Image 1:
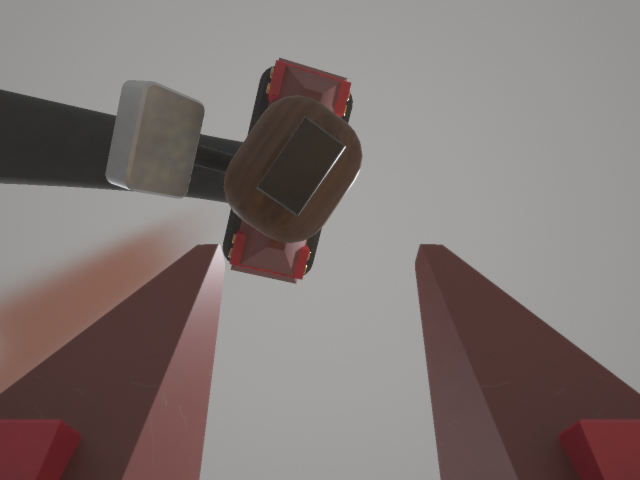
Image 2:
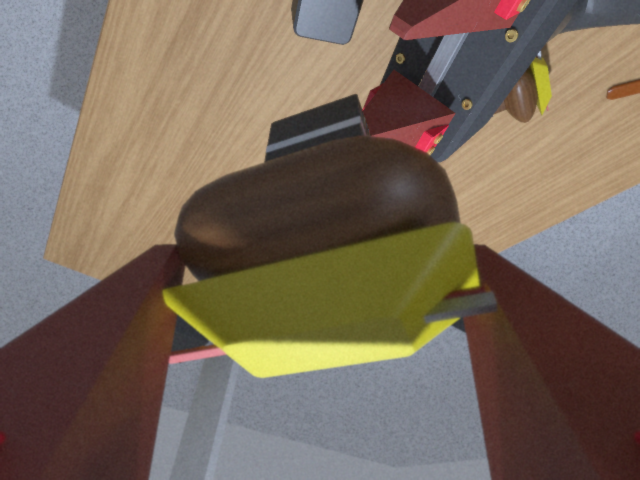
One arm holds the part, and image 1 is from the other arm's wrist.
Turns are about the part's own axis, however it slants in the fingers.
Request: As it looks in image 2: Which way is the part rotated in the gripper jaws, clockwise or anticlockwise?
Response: Anticlockwise
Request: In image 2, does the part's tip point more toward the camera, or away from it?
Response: Away
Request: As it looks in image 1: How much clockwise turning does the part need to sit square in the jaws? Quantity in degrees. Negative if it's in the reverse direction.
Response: -21
